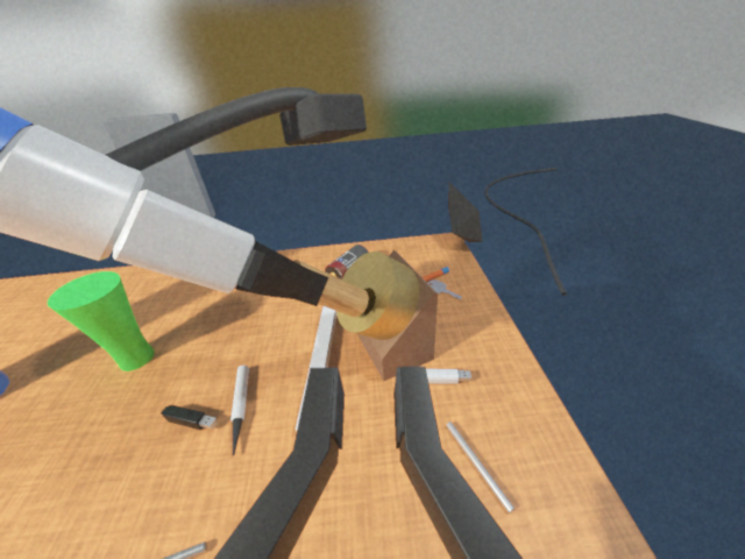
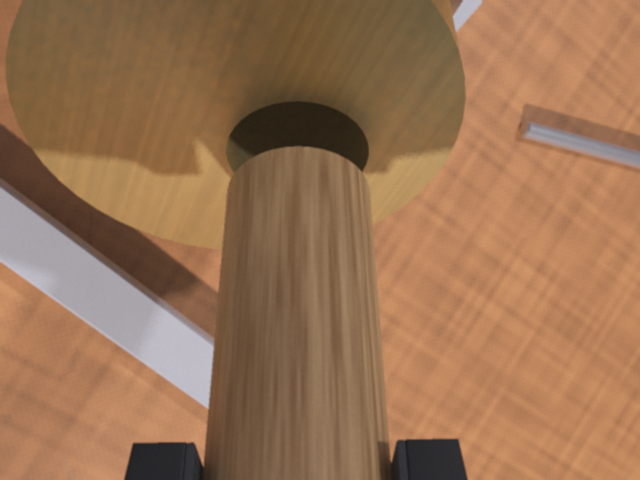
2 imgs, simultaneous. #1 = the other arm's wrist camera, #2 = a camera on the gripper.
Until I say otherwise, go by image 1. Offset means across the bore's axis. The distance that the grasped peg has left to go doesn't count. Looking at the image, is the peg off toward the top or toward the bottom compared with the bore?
It's off toward the bottom of the image.
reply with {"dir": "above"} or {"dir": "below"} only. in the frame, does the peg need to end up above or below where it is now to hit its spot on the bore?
{"dir": "above"}
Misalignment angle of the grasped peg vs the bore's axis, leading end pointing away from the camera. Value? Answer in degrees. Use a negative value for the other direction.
0
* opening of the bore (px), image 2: (297, 154)
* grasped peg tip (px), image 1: (357, 303)
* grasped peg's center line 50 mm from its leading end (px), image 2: (297, 468)
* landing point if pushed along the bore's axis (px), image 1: (364, 305)
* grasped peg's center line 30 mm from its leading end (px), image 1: (331, 292)
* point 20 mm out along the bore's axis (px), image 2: (297, 242)
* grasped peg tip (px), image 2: (298, 197)
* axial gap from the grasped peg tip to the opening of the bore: 7.3 mm
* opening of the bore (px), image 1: (365, 301)
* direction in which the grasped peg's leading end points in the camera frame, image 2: [-0.01, -0.79, 0.62]
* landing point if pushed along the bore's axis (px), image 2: (298, 167)
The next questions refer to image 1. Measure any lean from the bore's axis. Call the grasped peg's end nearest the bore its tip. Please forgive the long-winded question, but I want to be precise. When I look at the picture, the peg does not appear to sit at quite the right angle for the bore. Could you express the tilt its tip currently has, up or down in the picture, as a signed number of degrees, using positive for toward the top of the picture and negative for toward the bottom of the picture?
-2°
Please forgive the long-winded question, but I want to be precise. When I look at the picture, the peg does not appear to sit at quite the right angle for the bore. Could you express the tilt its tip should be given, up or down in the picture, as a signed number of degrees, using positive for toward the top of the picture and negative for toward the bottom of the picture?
+2°
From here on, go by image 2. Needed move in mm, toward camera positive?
3.6 mm
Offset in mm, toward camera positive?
-3.6 mm
